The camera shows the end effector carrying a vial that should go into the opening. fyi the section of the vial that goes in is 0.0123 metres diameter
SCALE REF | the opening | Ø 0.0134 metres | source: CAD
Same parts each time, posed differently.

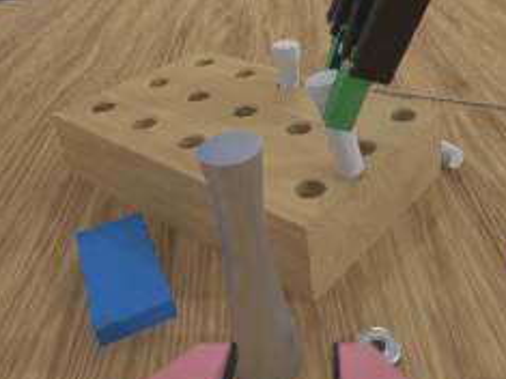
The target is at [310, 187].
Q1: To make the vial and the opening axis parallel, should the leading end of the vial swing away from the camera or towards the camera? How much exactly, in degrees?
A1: towards, 0.4°
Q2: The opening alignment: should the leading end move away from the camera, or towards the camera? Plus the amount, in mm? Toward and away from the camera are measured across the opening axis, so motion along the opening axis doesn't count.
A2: towards, 9.2 mm

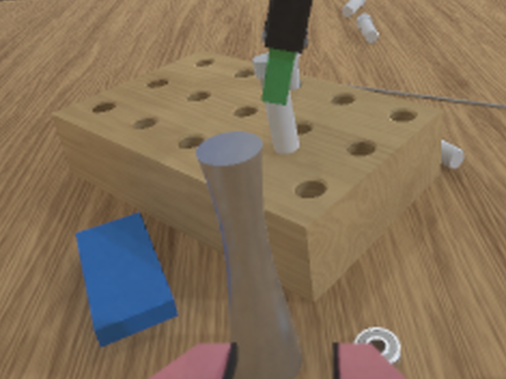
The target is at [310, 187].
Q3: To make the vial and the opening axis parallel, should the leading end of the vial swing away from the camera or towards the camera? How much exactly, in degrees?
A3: away, 4.9°
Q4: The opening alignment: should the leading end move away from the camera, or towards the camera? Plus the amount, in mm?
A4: towards, 33.5 mm

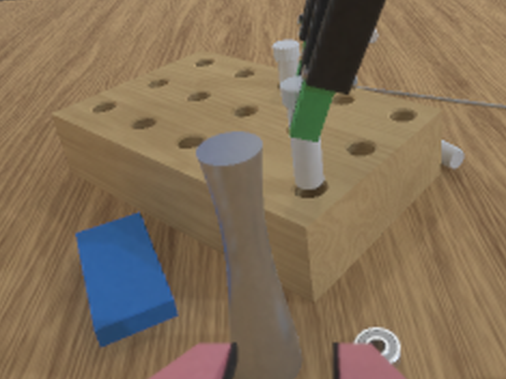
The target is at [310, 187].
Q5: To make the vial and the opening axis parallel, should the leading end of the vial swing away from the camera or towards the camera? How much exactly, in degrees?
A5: 0.0°
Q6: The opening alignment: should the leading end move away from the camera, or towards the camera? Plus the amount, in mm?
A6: 0.0 mm

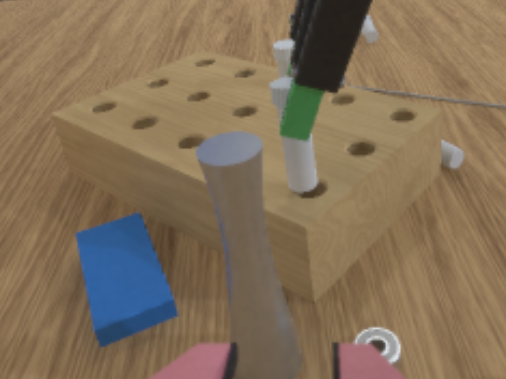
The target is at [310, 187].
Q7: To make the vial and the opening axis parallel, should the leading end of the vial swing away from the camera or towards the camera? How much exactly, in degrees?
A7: away, 5.5°
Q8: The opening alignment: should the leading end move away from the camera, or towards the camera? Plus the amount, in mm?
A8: away, 2.8 mm
